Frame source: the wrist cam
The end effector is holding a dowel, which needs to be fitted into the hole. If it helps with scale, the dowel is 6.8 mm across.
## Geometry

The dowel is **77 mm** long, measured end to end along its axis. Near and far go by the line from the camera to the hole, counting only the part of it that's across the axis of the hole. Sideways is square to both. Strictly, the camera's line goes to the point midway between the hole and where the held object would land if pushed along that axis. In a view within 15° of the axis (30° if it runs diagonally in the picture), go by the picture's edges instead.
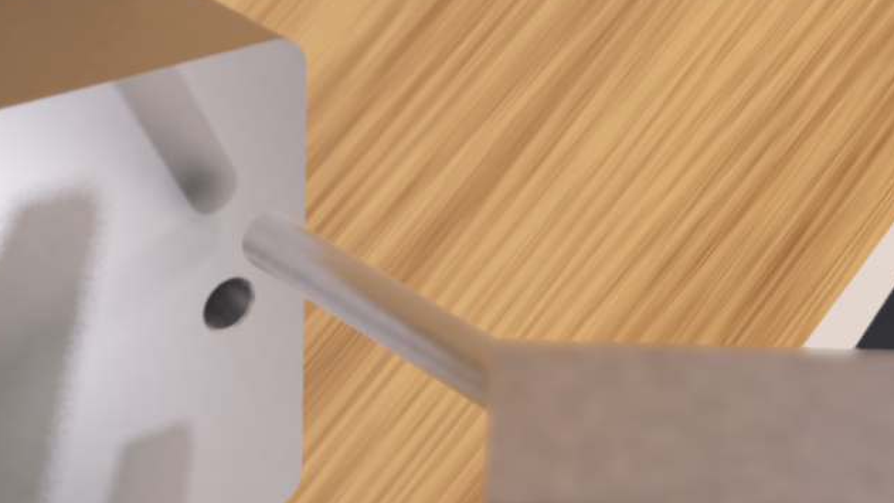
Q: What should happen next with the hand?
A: Tilt the dowel's back end 2° farther from the camera, pivoting on its tip. Move the dowel 9.1 mm down in the image and 9.2 mm farther from the camera. Then slide it straight in.
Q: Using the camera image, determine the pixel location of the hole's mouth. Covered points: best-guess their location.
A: [229, 305]
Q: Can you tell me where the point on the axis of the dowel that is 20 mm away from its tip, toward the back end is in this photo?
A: [378, 306]
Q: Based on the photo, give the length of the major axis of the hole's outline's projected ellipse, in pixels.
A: 57
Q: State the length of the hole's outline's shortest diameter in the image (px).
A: 39
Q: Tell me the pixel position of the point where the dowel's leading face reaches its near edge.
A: [249, 225]
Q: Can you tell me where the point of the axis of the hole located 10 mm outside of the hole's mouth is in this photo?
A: [278, 341]
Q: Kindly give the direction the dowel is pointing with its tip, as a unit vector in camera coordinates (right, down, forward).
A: [-0.71, -0.38, 0.59]
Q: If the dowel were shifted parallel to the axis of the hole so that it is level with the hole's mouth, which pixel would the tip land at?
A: [230, 213]
